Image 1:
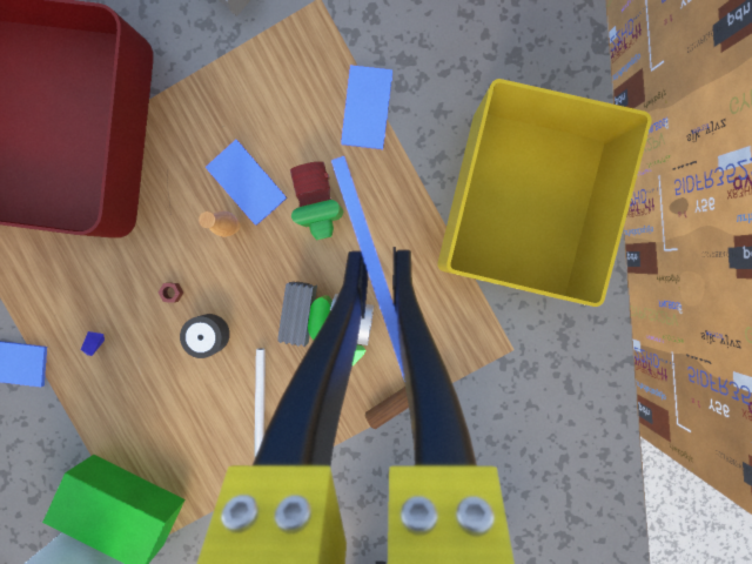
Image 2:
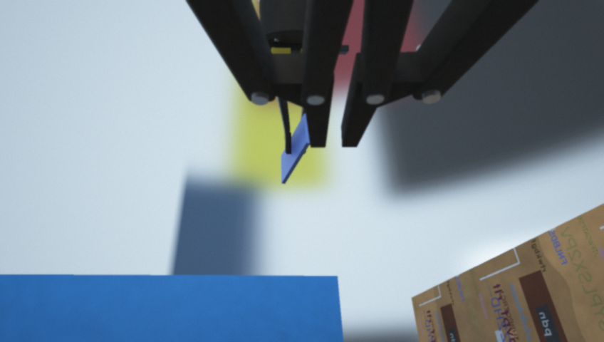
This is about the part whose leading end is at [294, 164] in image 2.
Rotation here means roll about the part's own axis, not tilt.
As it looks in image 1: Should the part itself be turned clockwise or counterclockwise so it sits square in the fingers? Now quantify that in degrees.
clockwise, 17°
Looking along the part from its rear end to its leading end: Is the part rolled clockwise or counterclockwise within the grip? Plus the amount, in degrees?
counterclockwise, 17°
